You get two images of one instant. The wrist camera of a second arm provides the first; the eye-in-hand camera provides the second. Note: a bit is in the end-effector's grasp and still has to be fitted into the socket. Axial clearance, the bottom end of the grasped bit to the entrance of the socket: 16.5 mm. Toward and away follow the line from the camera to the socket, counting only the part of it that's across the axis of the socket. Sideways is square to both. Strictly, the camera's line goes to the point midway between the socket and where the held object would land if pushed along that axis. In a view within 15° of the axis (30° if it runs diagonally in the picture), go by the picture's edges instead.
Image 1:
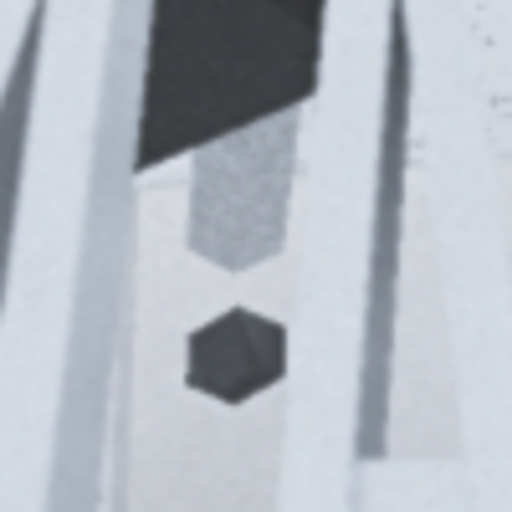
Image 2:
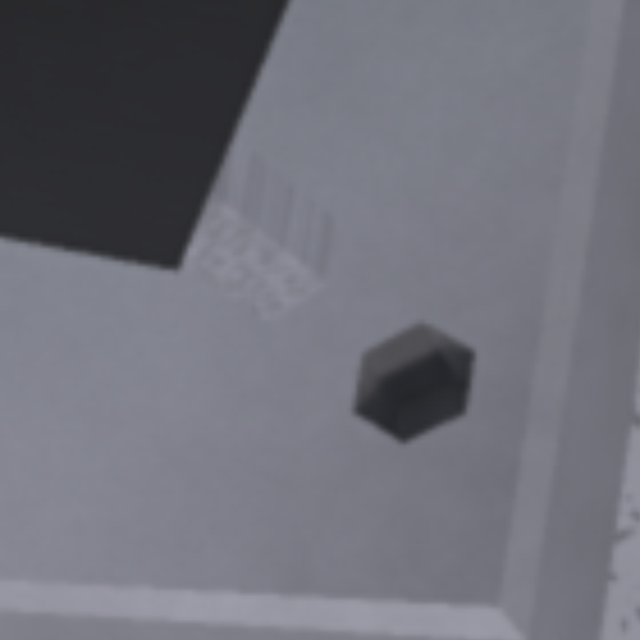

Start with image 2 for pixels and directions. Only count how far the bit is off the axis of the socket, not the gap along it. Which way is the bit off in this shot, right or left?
It's off to the left.
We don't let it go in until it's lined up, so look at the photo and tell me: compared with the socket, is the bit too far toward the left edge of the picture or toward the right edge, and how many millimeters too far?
Toward the left edge, 3.0 mm
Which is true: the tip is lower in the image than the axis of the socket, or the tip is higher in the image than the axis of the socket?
Higher
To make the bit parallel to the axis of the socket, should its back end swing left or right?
Right
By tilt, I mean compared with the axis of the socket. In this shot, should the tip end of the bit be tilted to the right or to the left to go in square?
It should be tilted to the left.
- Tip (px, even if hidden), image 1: [234, 230]
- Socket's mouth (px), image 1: [236, 355]
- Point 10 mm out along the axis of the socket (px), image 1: [207, 282]
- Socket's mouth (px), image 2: [413, 382]
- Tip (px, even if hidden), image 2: [285, 262]
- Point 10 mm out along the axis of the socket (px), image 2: [370, 313]
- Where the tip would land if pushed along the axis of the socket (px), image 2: [364, 380]
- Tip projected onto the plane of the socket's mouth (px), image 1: [280, 352]
